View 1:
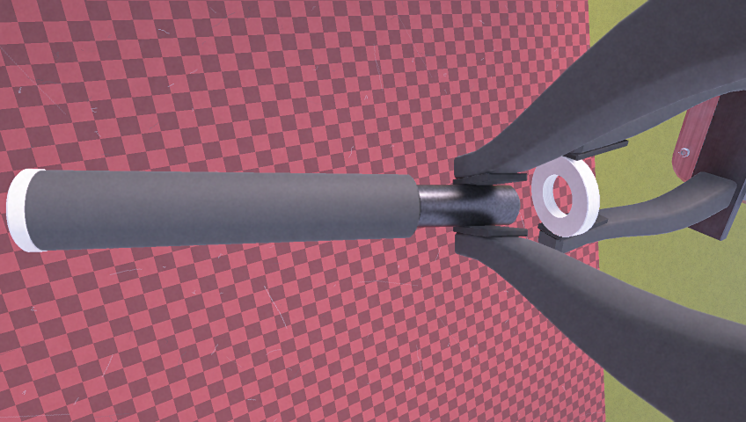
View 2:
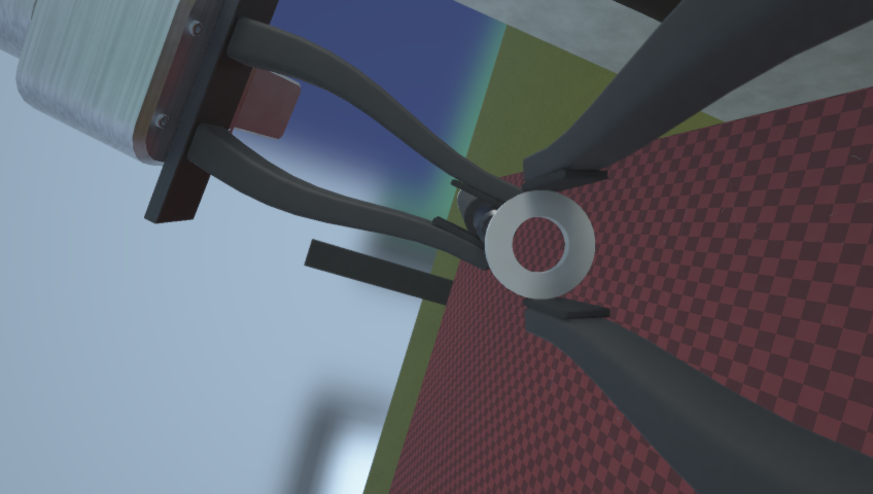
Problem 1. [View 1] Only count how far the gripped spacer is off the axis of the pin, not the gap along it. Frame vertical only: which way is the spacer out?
Toward the top

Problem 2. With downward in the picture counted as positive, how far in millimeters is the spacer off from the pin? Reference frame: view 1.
-3 mm

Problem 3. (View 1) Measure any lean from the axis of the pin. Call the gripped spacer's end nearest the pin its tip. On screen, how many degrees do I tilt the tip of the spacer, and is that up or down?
9°, up

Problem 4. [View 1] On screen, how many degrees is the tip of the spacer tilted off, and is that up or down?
9°, down

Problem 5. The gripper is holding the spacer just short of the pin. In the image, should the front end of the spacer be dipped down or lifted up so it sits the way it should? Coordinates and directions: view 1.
up

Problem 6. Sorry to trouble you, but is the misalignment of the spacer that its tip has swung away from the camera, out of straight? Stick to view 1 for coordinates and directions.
Yes

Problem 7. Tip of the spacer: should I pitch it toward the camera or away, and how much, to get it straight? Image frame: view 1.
Toward, 3°

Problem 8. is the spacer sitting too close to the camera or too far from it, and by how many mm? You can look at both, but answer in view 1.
too far from the camera, 9 mm

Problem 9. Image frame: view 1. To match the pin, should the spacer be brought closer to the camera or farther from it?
Closer
